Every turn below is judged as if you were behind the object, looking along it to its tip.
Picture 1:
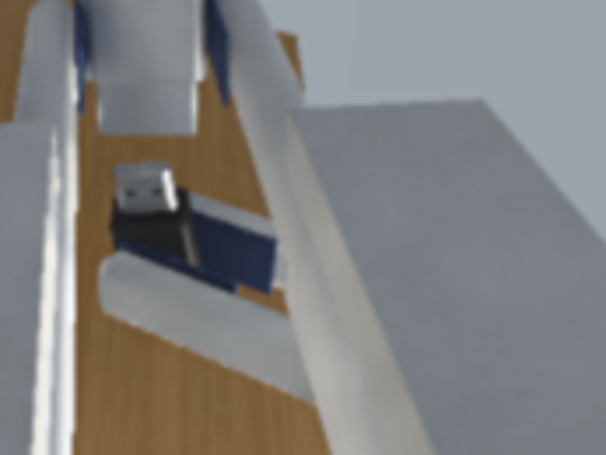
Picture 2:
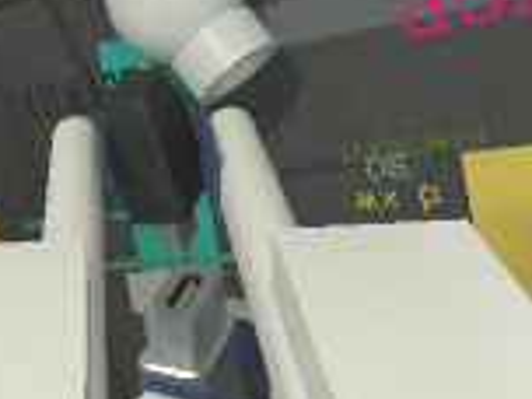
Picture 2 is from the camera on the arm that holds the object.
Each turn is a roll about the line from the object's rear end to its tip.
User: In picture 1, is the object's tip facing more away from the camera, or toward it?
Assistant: toward
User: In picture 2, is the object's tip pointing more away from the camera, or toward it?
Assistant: away
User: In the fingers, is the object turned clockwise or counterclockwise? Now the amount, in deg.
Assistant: clockwise, 24°
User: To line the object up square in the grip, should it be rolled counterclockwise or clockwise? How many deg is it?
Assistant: counterclockwise, 24°
